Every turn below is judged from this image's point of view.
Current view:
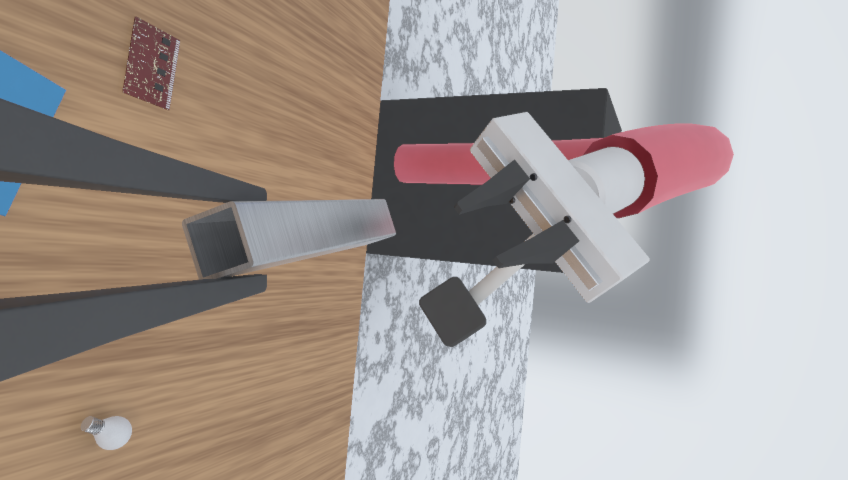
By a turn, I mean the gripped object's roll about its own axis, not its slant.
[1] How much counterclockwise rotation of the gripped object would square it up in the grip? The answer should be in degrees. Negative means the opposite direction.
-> -17

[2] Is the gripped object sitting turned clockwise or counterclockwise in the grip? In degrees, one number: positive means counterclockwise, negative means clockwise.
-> 17
